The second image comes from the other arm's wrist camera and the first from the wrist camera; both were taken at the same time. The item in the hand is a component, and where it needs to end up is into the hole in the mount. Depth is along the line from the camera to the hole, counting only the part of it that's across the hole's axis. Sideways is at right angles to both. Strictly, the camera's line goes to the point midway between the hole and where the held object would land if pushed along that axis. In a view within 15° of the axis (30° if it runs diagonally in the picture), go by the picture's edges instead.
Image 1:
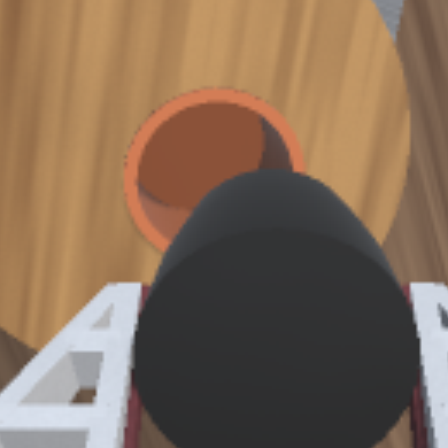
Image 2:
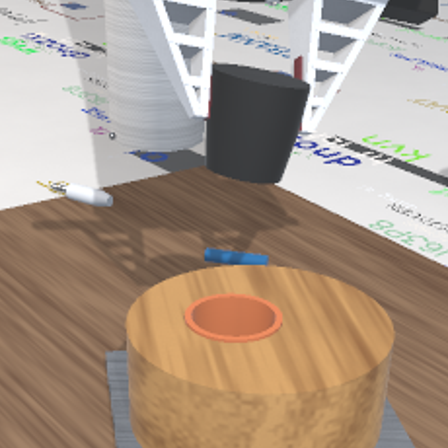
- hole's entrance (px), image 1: (216, 179)
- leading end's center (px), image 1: (271, 255)
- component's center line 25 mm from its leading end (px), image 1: (275, 342)
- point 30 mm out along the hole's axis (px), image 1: (243, 229)
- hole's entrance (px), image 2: (233, 315)
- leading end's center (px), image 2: (243, 172)
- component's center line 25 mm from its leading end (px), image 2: (258, 91)
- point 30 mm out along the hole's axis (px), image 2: (236, 236)
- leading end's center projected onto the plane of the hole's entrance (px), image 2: (238, 320)
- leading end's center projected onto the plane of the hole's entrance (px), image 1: (215, 159)
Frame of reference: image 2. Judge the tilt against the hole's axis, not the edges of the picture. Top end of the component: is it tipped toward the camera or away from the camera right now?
away
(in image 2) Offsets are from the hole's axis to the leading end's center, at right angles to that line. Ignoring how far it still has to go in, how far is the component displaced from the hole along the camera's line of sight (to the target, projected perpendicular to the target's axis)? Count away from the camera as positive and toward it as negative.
-3.7 mm
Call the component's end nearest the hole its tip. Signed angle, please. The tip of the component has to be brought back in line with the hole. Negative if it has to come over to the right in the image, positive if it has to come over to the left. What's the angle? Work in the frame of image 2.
-9°
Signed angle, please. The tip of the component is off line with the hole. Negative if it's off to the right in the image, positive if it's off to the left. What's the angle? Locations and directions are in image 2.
9°
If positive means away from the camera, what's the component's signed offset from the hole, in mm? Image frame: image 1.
-3.7 mm
